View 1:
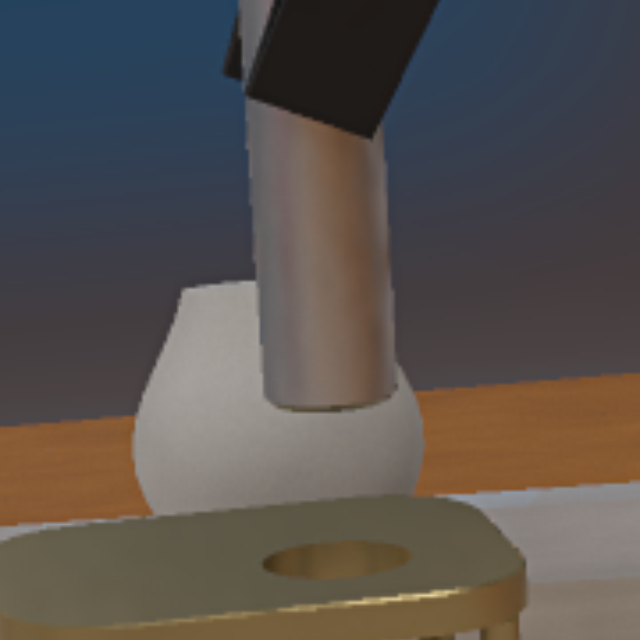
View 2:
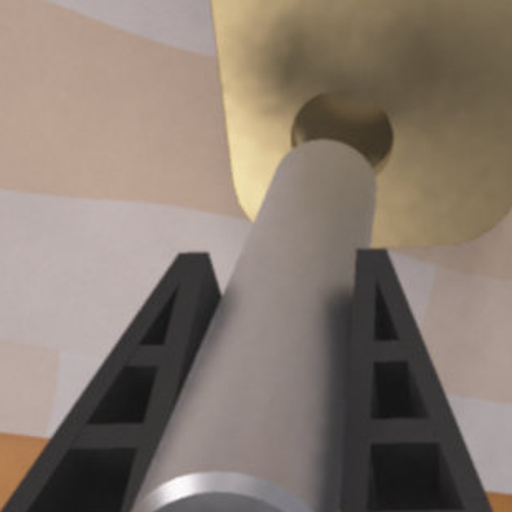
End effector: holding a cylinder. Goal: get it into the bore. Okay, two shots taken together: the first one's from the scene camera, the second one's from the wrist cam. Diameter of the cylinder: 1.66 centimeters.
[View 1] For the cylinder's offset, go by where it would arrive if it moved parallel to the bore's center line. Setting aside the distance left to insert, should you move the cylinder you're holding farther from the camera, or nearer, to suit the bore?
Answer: Farther
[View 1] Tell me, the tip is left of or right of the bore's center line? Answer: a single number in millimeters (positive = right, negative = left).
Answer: 0.4
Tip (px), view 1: (331, 399)
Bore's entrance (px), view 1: (337, 559)
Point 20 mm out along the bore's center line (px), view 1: (327, 404)
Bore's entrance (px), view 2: (342, 139)
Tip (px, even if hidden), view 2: (325, 186)
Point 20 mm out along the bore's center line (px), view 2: (331, 182)
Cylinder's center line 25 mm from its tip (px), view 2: (305, 261)
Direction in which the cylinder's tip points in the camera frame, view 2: [0.00, -0.33, 0.94]
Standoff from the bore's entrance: 20.7 mm
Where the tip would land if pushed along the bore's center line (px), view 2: (337, 141)
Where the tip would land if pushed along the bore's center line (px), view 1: (340, 561)
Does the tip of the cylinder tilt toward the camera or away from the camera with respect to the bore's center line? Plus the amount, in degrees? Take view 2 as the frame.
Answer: 0.1° toward
